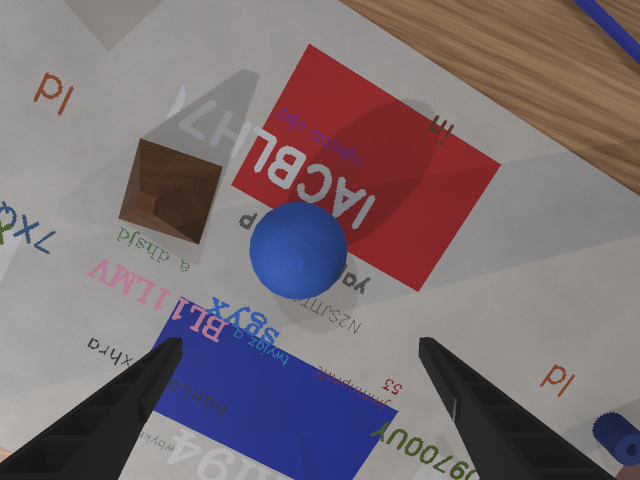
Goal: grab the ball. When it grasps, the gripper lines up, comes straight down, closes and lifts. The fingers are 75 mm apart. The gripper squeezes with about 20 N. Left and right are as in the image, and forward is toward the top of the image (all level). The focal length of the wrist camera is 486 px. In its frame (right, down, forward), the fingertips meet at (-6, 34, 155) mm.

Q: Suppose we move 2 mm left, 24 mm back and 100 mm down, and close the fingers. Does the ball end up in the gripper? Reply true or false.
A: false

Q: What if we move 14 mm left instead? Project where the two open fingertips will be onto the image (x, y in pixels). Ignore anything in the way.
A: (136, 347) and (373, 347)
